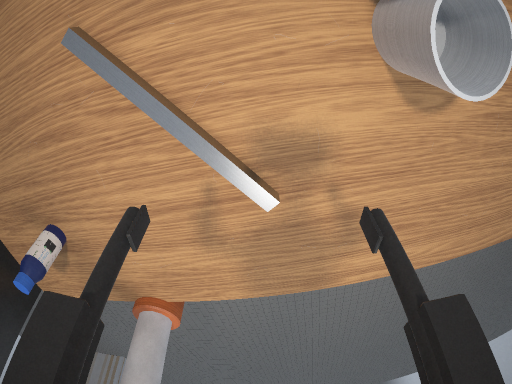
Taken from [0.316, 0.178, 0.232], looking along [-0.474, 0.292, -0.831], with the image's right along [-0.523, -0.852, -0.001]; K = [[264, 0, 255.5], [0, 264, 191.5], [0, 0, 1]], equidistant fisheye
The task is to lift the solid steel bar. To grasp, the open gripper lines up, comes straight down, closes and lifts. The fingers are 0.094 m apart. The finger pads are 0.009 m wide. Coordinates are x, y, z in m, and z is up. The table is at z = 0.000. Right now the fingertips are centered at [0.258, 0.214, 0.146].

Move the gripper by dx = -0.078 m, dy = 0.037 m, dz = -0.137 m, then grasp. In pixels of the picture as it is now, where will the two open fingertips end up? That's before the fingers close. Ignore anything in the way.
[219, 196] and [309, 196]

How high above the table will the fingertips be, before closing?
0.009 m

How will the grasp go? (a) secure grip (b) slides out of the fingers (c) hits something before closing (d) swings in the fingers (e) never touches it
d

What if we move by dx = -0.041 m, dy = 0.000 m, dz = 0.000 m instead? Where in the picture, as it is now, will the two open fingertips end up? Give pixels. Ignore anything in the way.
[204, 266] and [380, 263]

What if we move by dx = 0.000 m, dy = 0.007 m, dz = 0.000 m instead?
[138, 219] and [346, 221]

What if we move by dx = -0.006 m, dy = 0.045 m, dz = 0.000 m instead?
[104, 251] and [278, 260]

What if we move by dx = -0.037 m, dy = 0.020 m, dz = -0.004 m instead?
[173, 267] and [343, 268]

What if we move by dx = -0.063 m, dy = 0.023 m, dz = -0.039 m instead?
[207, 251] and [340, 251]

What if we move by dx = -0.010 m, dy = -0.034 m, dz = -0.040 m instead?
[230, 151] and [393, 156]

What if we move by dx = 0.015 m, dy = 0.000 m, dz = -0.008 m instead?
[132, 178] and [345, 179]

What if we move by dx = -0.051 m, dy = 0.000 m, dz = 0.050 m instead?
[205, 366] and [412, 349]
